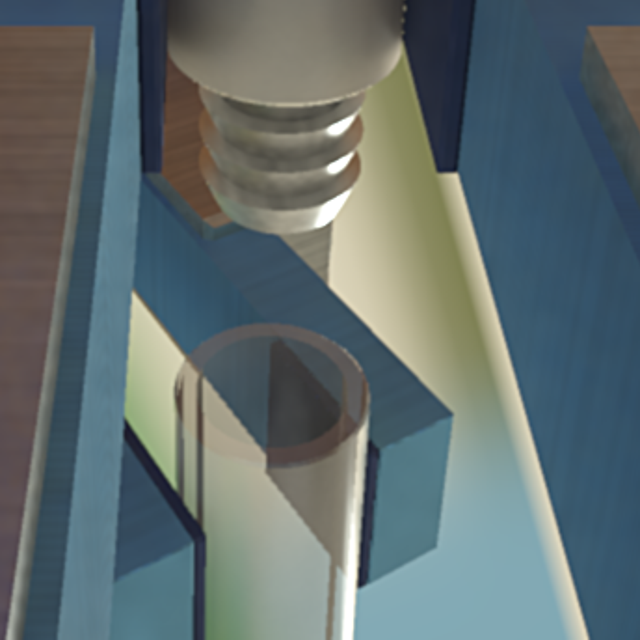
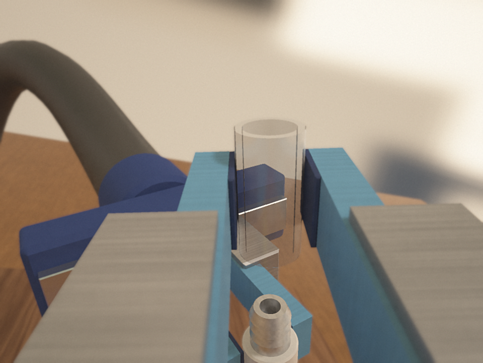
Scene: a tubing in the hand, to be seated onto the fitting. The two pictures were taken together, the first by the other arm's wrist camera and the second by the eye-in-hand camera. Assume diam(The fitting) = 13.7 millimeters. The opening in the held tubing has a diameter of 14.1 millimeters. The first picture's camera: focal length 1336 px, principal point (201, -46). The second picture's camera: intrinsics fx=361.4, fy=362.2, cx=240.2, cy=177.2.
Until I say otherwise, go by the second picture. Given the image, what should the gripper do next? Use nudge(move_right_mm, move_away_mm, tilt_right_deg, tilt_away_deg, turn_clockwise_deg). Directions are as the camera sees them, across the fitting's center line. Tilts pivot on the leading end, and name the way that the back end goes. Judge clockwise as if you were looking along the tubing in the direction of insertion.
nudge(0.1, 0.0, 0, 0, 0)
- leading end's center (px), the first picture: (271, 389)
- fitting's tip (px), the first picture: (278, 194)
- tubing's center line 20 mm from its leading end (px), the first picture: (267, 539)
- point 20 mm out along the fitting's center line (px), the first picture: (273, 371)
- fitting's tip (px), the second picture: (270, 306)
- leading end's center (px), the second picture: (269, 248)
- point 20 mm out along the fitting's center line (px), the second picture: (270, 254)
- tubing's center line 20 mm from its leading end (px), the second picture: (269, 187)
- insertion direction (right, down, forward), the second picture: [0.03, 0.91, 0.41]
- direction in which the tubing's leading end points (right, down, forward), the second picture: [0.03, 0.91, 0.41]
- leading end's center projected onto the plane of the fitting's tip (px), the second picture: (269, 306)
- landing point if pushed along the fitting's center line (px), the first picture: (277, 194)
